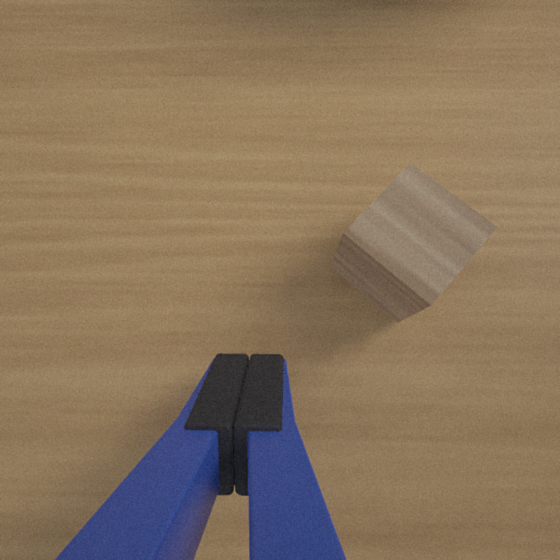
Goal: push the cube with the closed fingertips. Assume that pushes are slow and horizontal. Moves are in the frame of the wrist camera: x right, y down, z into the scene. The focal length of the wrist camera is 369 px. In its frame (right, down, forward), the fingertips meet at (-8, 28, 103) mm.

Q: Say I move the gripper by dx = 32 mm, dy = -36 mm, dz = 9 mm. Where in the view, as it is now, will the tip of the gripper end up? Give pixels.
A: (356, 254)

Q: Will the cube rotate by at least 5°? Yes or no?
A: Yes
